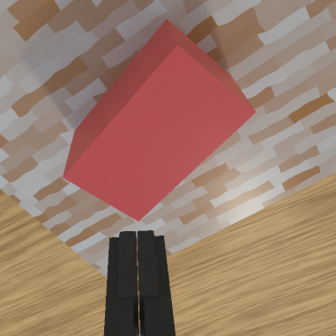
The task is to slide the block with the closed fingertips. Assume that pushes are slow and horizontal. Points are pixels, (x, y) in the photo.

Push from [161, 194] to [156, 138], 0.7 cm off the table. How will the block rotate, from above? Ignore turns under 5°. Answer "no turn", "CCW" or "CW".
CW
